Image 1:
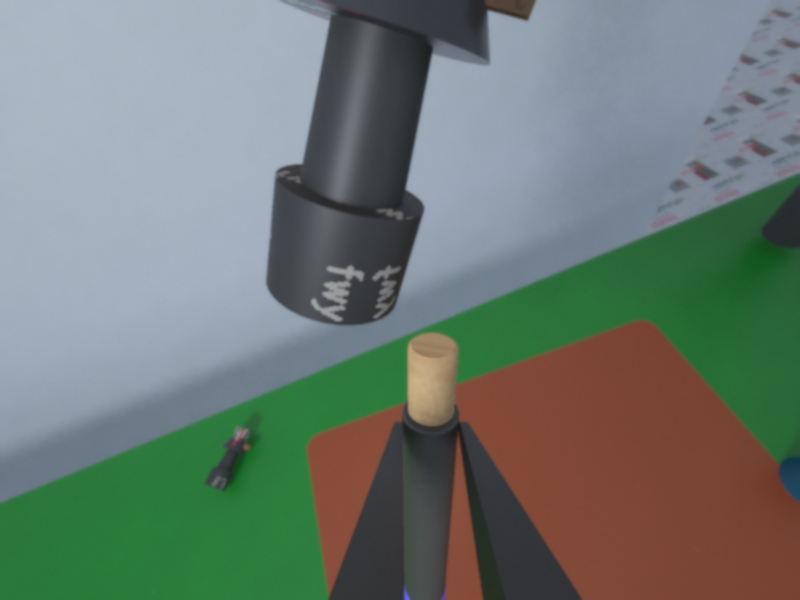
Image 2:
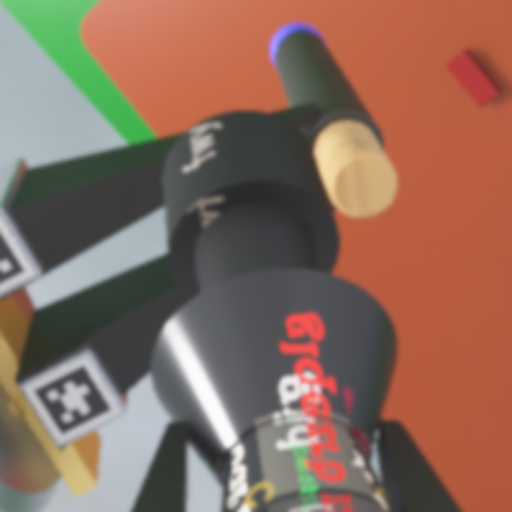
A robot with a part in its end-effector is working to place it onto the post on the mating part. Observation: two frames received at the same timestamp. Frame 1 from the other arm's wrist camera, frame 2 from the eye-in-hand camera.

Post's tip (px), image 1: (432, 344)
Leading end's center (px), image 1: (334, 287)
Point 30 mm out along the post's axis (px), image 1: (436, 235)
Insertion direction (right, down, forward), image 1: [0.01, 0.88, 0.47]
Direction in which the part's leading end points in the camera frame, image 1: [-0.25, 0.83, 0.50]
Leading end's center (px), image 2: (240, 175)
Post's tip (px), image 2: (363, 186)
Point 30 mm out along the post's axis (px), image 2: (394, 250)
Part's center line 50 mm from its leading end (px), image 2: (285, 419)
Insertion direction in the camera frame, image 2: [-0.03, -0.26, 0.97]
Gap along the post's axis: 25.3 mm
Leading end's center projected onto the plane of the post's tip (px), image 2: (235, 130)
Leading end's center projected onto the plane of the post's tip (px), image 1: (344, 388)
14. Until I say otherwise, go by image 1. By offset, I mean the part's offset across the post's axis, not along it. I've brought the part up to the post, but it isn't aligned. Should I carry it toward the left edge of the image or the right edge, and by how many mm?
The right edge, 21.7 mm
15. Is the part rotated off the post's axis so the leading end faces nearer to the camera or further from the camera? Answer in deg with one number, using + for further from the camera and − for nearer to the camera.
4.0
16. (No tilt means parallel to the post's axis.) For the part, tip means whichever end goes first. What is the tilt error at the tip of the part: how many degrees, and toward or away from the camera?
4.0° away from the camera
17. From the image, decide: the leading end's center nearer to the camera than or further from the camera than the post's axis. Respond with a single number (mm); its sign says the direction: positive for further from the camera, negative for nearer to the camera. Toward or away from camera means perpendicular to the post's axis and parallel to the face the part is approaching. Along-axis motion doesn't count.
-15.9
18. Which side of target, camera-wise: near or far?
Near.
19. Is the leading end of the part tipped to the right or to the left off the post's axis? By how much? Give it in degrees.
Left, 15.2°
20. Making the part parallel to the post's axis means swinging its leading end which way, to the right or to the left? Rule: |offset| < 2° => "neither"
Right
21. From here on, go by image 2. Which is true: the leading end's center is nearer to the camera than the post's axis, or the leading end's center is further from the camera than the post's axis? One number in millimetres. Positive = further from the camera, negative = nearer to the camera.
-18.2
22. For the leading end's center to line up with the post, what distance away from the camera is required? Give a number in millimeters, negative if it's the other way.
18.2
